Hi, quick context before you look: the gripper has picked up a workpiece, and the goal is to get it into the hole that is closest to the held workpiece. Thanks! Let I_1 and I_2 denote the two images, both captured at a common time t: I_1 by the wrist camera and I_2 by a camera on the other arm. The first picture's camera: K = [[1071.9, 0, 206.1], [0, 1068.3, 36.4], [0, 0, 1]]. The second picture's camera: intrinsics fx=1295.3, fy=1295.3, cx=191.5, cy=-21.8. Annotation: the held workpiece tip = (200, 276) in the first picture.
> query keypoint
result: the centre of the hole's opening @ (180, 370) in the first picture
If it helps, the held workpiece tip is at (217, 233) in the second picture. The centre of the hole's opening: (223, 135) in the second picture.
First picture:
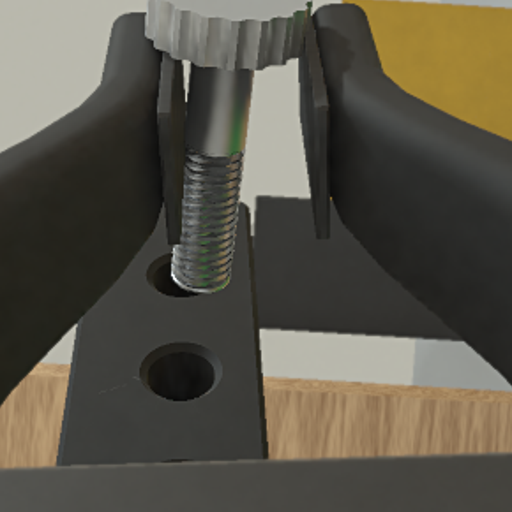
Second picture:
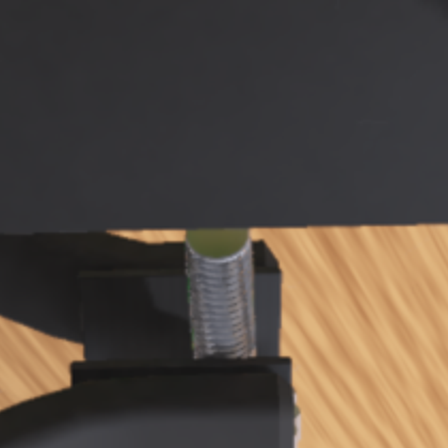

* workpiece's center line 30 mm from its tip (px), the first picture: (221, 71)
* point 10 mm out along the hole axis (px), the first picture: (179, 313)
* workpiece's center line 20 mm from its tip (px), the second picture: (223, 341)
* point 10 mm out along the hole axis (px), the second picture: (224, 205)
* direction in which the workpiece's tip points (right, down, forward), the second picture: [-0.05, -0.80, -0.60]
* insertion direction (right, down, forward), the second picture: [-0.03, -0.85, -0.52]
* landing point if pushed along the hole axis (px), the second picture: (215, 118)
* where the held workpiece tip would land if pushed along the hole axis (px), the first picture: (202, 374)

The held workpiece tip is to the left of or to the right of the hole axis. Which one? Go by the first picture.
right

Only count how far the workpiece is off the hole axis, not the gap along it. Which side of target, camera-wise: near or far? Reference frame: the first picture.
Near.

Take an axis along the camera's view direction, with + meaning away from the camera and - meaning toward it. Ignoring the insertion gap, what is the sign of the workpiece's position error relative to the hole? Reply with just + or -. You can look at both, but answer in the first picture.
-

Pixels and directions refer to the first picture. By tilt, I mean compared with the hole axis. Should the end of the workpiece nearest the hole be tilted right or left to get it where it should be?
right

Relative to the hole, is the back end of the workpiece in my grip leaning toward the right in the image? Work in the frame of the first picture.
Yes

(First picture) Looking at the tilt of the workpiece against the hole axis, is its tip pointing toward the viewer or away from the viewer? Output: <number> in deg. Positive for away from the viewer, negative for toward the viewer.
-1

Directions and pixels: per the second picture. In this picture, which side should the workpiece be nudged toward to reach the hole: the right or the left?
It should be nudged toward the right.

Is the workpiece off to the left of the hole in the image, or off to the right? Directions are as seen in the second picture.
It's off to the left.

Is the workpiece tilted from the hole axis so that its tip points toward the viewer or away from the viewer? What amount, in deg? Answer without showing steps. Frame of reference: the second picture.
toward, 6°
